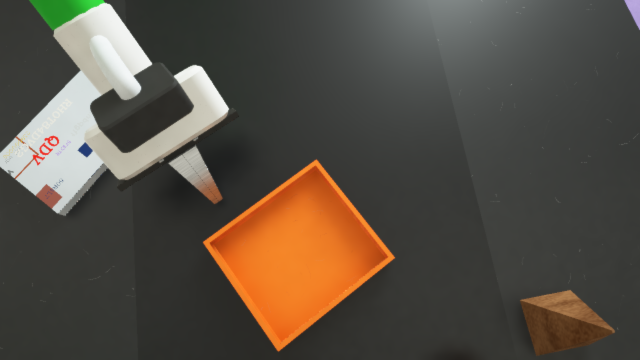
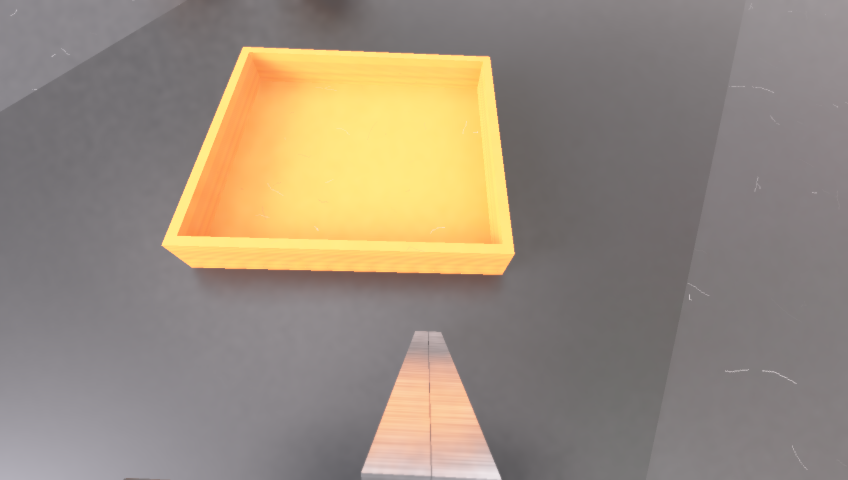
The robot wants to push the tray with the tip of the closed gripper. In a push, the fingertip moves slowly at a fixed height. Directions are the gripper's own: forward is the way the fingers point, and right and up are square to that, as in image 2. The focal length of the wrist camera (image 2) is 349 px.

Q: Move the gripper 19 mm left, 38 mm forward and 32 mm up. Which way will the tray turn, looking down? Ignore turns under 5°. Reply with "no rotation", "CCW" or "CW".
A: no rotation
